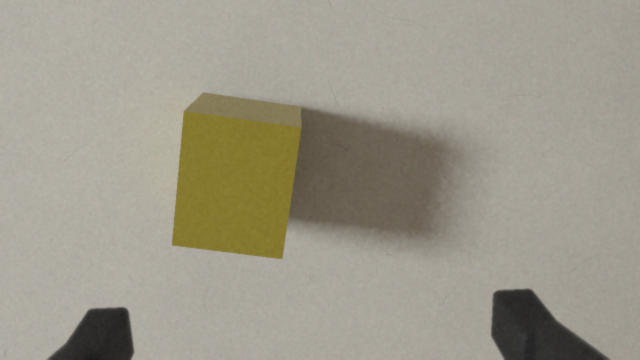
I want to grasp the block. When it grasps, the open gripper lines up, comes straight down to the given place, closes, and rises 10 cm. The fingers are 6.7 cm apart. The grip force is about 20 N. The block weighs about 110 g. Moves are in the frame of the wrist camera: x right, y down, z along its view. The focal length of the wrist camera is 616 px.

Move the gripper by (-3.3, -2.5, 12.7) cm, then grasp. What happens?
The fingers miss it, and close on air.
